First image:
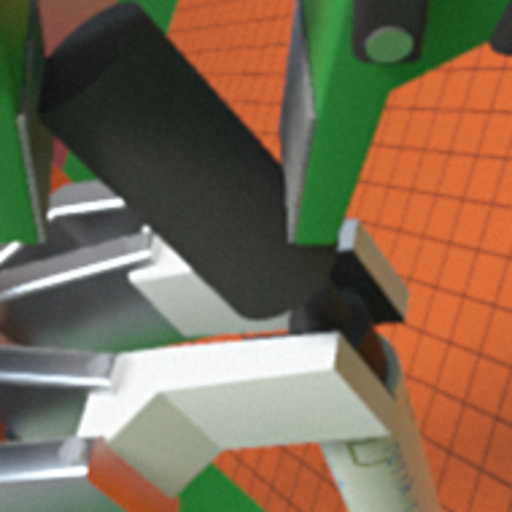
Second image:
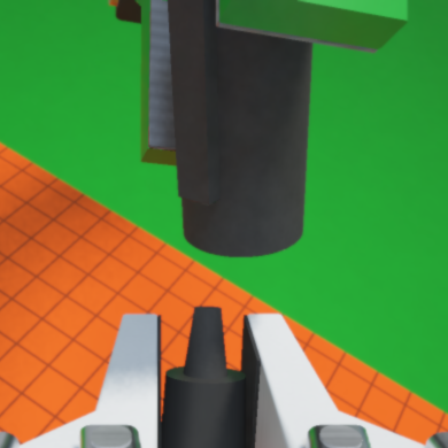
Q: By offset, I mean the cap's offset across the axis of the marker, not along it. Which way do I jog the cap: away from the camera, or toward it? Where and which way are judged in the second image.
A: away
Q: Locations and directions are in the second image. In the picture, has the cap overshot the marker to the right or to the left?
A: It has overshot to the right.
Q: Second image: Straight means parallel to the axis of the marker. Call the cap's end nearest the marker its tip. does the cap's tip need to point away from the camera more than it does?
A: no
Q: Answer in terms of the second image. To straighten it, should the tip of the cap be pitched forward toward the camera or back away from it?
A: The tip should be pitched forward toward the camera.
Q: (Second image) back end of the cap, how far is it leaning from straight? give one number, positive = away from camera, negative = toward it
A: -24°
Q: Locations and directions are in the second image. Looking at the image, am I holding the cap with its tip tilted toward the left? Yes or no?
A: No
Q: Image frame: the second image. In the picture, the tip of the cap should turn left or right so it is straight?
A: left
